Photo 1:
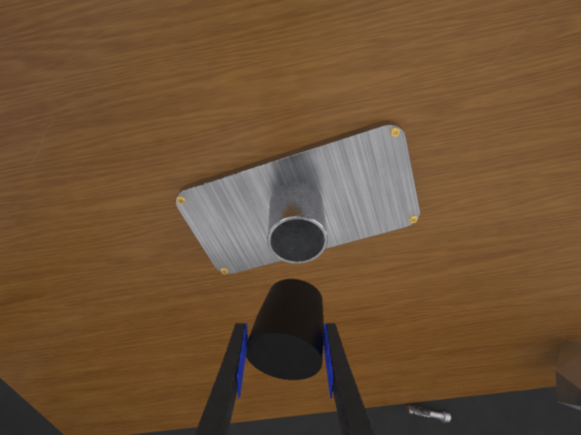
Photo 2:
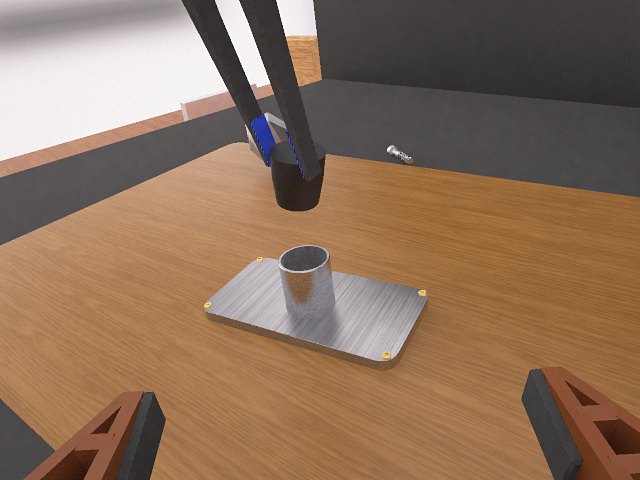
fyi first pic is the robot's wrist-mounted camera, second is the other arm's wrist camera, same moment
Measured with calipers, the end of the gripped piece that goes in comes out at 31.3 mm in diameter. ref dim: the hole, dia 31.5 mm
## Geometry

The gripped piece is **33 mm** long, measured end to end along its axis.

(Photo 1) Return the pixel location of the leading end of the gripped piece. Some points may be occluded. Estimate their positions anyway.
(295, 298)
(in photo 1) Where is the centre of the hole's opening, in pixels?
(297, 241)
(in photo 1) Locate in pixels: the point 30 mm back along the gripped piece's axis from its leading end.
(284, 351)
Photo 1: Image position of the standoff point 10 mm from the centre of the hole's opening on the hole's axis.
(297, 252)
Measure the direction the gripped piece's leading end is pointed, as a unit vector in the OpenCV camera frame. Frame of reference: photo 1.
[0.17, -0.59, 0.79]
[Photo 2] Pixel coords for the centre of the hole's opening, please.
(303, 258)
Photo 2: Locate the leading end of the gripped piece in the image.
(297, 200)
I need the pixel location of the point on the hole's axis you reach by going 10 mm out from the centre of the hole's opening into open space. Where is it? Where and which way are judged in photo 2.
(301, 245)
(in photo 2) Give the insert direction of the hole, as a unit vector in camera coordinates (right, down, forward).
[0.11, 0.87, 0.48]
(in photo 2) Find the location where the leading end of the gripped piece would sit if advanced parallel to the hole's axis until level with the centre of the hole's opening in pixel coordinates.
(306, 258)
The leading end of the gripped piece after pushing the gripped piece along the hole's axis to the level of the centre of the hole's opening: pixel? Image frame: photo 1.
(294, 242)
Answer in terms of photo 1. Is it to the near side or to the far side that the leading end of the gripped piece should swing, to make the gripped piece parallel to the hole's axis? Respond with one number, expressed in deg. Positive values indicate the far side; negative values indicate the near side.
1
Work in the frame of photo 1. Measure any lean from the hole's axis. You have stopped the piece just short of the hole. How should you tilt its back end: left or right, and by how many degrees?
Right, 10°
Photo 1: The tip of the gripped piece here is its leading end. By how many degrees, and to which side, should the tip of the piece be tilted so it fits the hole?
10° to the left
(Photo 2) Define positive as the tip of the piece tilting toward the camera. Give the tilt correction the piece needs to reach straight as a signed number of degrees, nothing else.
7
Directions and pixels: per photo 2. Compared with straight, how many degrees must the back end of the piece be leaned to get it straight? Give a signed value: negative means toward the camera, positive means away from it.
+7°
